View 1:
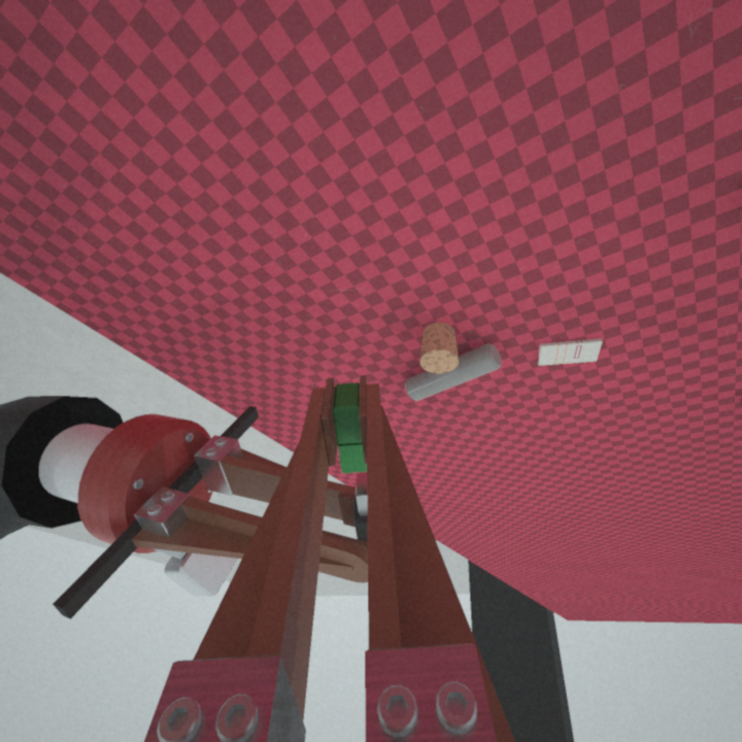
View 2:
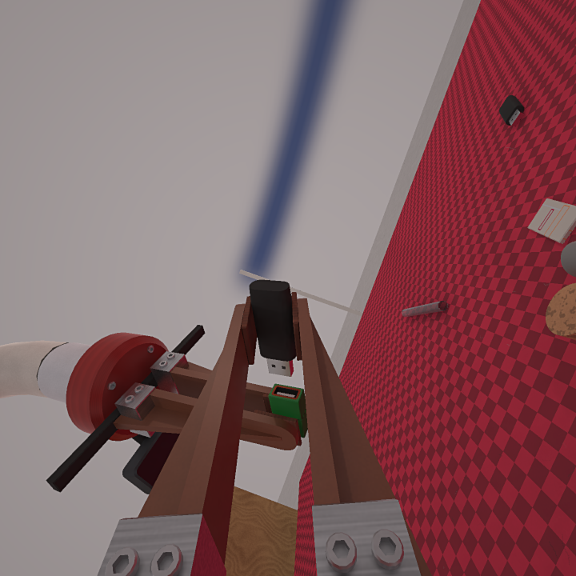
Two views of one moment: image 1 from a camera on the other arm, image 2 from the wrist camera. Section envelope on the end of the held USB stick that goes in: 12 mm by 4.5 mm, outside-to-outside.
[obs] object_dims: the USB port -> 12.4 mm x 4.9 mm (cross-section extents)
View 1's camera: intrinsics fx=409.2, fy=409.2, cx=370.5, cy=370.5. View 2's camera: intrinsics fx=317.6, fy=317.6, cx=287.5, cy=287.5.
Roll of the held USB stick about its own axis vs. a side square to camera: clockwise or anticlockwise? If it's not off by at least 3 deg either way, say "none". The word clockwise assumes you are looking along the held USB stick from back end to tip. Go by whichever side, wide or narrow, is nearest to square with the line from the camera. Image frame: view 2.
clockwise

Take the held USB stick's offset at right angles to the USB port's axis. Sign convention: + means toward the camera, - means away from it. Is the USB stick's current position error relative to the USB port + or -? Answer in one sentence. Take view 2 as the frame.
The error is -.

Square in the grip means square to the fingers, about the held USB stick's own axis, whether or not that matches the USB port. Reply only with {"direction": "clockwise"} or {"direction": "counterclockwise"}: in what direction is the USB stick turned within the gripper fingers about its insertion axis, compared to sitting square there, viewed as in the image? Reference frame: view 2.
{"direction": "clockwise"}

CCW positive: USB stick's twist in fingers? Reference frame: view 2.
-20°

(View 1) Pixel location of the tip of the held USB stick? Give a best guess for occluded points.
x=362, y=483

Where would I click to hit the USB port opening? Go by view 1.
x=354, y=457

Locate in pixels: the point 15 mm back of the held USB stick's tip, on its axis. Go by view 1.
x=365, y=509

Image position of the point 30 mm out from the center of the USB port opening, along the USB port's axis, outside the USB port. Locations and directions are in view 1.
x=361, y=513

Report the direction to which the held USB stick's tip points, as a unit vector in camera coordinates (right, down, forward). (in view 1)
[-0.09, -0.85, -0.52]

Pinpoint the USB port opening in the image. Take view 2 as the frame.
x=286, y=392

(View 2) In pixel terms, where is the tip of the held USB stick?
x=281, y=372

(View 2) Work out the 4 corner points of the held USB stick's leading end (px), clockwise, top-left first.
x=272, y=367, x=294, y=371, x=291, y=377, x=268, y=373

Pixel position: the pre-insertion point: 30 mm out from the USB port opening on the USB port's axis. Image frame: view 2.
x=277, y=347

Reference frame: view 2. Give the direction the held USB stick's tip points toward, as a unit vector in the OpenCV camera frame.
[0.10, 0.87, 0.48]

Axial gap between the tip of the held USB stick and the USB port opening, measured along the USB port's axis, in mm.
12.0 mm

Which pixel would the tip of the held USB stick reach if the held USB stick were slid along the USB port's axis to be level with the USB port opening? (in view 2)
x=284, y=389

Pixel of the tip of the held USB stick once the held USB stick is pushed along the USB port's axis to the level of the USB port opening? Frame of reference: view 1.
x=359, y=460
